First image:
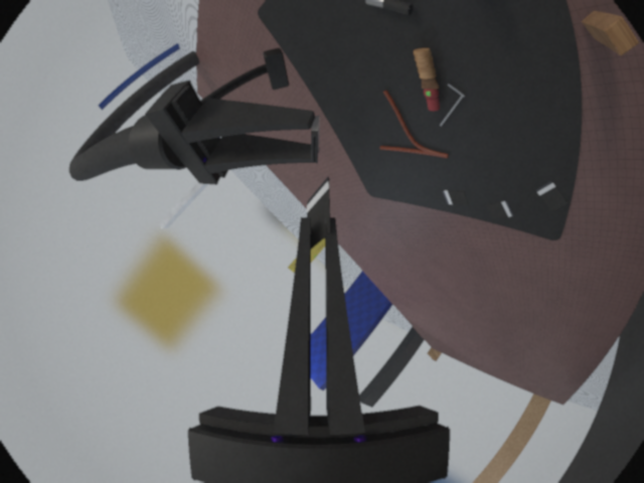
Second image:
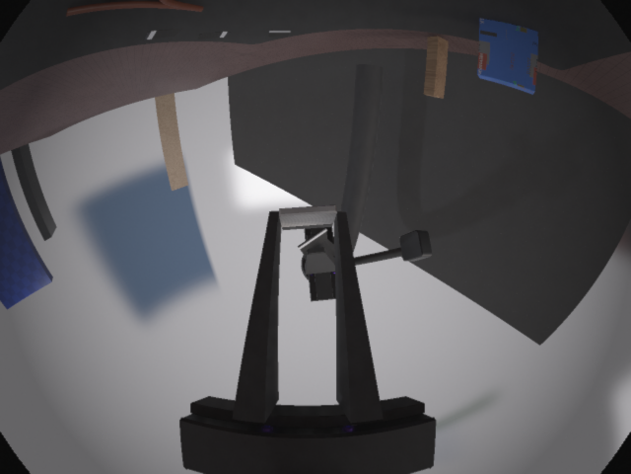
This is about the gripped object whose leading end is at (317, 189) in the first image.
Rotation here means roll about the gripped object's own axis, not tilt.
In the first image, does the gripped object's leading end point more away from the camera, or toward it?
away
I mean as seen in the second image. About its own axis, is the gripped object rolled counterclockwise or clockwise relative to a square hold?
counterclockwise
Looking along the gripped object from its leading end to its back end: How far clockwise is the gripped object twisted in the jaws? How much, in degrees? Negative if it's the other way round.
-29
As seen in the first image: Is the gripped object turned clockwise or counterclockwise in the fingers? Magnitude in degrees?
29° clockwise
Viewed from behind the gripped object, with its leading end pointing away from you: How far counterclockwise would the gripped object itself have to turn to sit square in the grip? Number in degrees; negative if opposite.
29
